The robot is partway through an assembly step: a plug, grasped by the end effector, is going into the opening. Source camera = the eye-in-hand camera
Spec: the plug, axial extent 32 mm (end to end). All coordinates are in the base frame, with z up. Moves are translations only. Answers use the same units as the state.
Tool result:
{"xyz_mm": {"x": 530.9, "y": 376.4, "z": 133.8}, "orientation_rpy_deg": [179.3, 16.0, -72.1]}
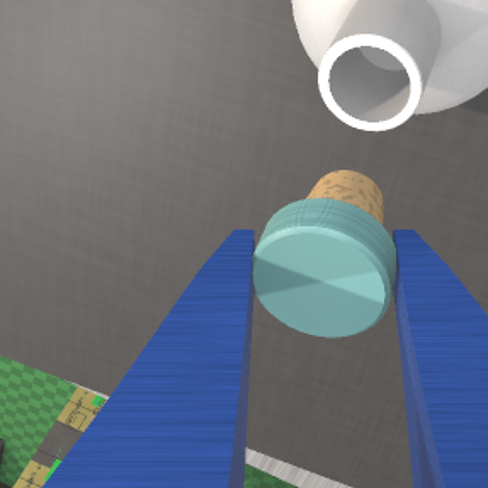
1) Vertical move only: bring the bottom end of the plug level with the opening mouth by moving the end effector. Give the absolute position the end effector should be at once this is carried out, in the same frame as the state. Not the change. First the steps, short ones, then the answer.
Now at {"x": 530.9, "y": 376.4, "z": 133.8}
Move by {"x": 0.0, "y": 0.0, "z": -36.8}
x: 530.9 + 0.0 = 530.9
y: 376.4 + 0.0 = 376.4
z: 133.8 - 36.8 = 97.0
=> {"x": 530.9, "y": 376.4, "z": 97.0}
